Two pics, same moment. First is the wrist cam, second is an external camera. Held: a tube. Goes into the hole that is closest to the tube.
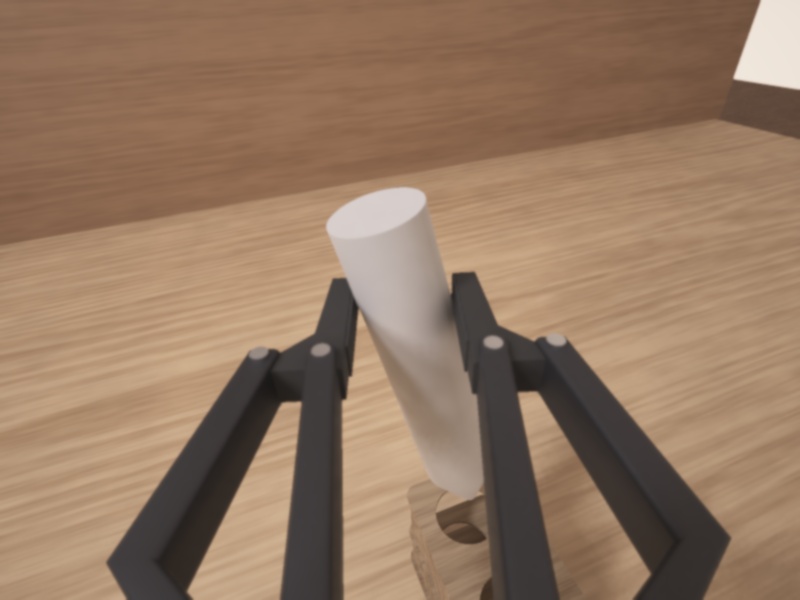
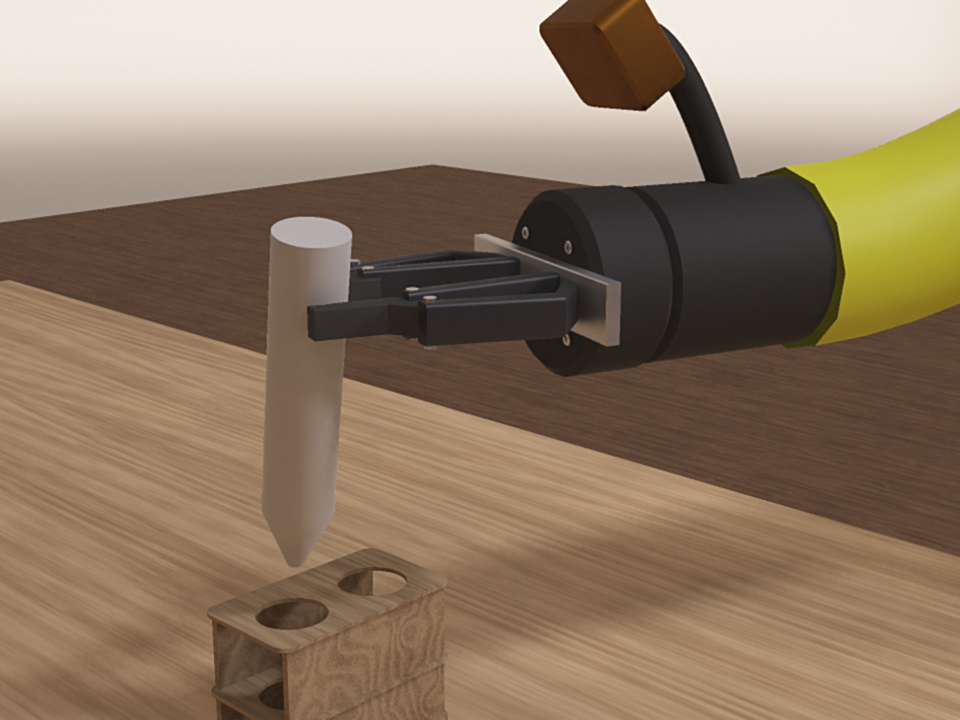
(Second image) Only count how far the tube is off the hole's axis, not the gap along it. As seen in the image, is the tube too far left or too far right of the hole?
Too far right
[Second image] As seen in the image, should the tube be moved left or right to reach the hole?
Left
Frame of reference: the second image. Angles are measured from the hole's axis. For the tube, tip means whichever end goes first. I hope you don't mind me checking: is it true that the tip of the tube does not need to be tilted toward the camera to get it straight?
No
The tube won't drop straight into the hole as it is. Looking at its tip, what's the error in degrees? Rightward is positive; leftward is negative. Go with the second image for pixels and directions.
-4°
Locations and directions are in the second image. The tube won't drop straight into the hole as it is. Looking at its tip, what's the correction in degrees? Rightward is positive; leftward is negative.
+4°
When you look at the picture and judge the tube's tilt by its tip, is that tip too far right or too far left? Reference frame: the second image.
The tip is too far left.
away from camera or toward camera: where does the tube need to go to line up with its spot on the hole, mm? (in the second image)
toward camera, 0.8 mm
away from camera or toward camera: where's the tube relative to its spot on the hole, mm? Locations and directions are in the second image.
away from camera, 0.8 mm
